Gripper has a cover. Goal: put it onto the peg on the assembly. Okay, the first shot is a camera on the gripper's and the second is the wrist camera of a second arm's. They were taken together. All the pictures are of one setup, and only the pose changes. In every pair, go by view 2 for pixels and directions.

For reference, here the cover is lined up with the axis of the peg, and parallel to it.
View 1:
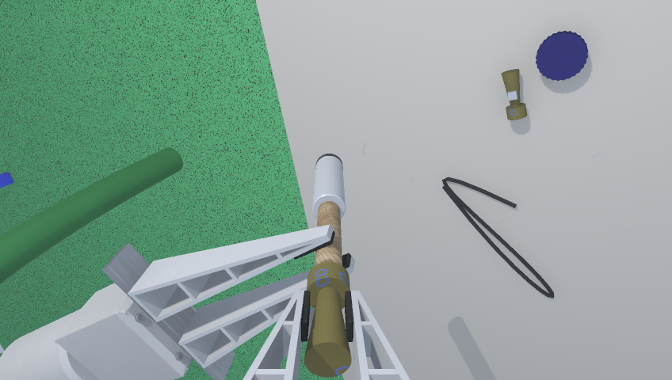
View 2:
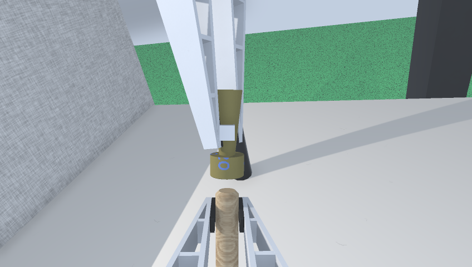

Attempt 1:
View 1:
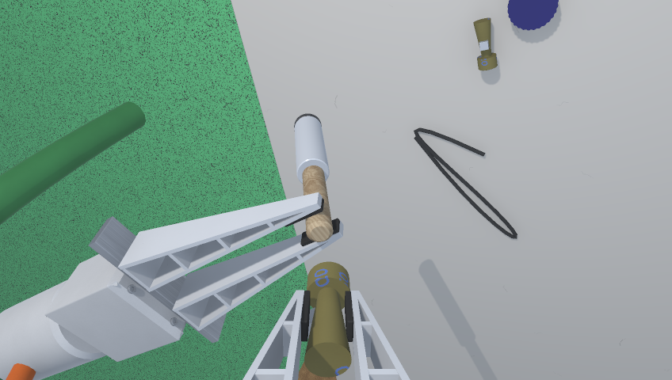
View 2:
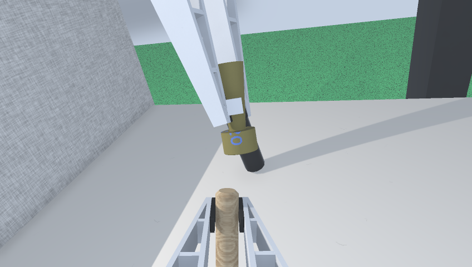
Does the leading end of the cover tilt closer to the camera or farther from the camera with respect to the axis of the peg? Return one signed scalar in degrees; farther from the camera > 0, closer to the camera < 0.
+0.7
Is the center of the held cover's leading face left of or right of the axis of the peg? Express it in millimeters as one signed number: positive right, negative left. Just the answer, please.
+8.0
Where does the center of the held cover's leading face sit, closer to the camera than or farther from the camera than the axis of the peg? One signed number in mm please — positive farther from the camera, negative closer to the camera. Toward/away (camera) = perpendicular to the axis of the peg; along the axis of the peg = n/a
-2.1
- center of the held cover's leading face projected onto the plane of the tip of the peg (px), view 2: (240,191)
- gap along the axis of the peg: 23.6 mm

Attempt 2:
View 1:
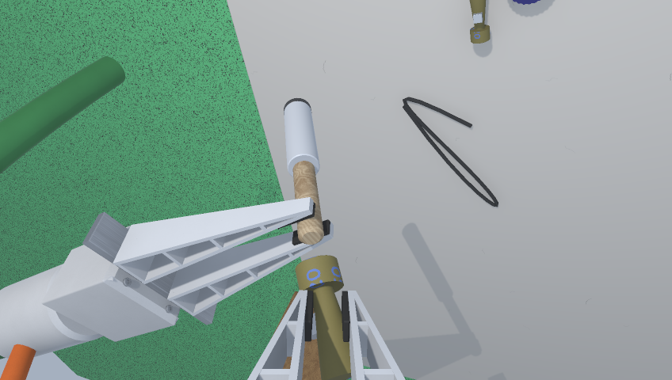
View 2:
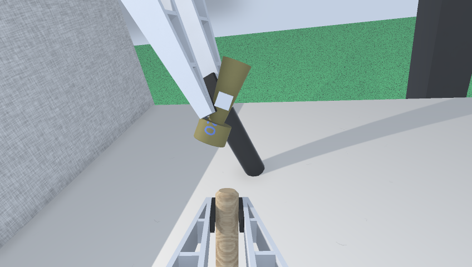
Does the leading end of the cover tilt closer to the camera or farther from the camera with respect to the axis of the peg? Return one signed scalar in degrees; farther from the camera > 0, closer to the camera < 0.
+3.2
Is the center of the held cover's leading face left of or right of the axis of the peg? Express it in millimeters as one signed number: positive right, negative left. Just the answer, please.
-10.3
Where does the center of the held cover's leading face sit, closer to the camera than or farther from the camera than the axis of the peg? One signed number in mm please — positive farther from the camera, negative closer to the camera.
+6.6
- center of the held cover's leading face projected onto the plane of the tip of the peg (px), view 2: (209,187)
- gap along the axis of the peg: 27.9 mm
